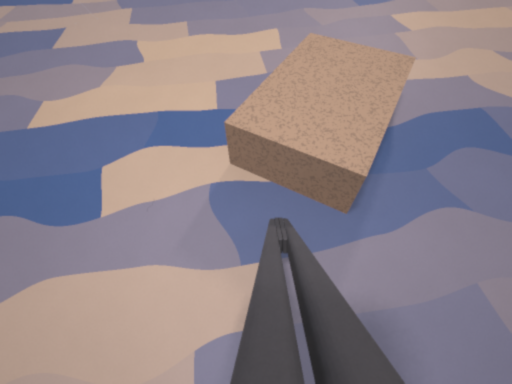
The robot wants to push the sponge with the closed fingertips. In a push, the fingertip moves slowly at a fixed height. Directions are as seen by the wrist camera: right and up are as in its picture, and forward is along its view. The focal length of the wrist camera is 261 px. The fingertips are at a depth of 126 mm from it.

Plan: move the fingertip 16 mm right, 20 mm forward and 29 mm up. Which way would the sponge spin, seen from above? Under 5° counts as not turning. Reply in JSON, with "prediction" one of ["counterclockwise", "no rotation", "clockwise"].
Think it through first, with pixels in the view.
The push goes from [278, 223] to [303, 167].
In the view, it goes mostly up.
The center of mass is at [325, 108]. Projected to the push's height, it's at [322, 123].
The push's line passes through the center of mass.
Pushing up, through the center of mass, slides it with almost no turn.
Answer: {"prediction": "no rotation"}
